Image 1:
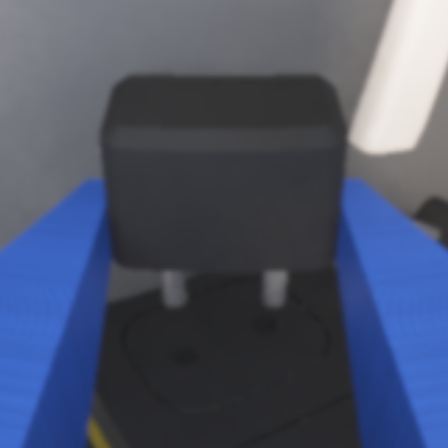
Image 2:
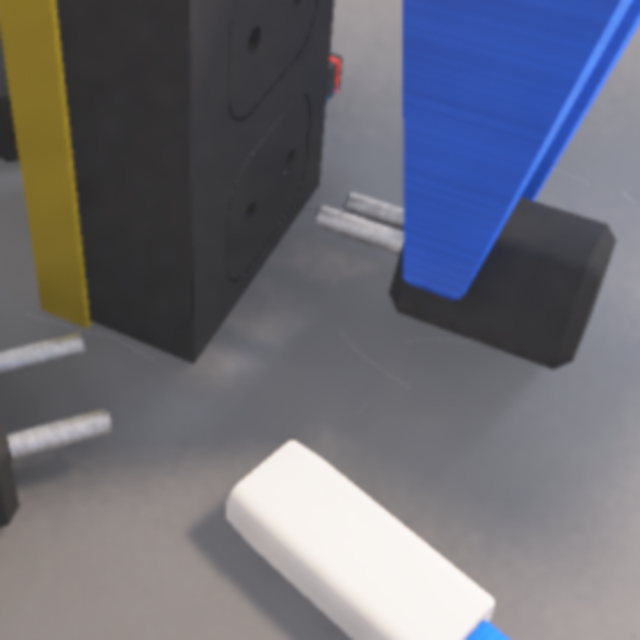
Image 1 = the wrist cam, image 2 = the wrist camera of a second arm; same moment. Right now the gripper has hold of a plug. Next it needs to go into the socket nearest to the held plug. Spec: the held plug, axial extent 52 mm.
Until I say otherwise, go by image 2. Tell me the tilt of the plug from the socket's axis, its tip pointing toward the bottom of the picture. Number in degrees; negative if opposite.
0.0
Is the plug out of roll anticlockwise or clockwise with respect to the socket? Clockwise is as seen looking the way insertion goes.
Clockwise
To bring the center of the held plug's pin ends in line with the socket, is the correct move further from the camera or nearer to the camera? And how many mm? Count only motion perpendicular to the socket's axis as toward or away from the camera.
0.3 mm nearer
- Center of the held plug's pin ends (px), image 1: (224, 301)
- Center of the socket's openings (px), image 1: (225, 340)
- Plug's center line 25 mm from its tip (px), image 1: (224, 217)
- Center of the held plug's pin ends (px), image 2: (333, 208)
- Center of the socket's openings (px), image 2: (269, 187)
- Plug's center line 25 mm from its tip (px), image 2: (454, 249)
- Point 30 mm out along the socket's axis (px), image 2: (409, 234)
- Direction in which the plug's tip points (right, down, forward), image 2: [-0.87, -0.30, 0.39]
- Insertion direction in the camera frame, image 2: [-0.87, -0.30, 0.39]
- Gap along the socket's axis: 13.9 mm
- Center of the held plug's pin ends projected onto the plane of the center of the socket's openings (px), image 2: (270, 186)
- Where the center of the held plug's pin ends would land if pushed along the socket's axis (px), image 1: (224, 340)
